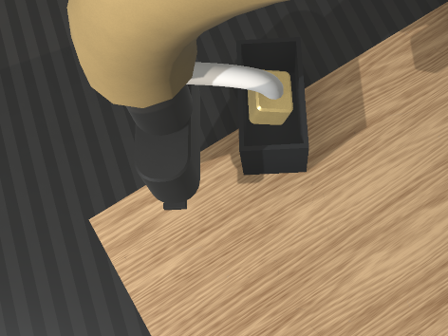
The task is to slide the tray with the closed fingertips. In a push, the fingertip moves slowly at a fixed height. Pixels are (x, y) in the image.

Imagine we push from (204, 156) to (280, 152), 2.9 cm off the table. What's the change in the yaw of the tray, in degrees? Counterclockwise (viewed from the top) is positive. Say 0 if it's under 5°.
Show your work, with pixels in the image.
In the image, it goes mostly right.
The center of mass is at (271, 109).
The push's line passes below the center of mass.
Pushing right, below the center of mass, turns it counterclockwise.
Answer: 33
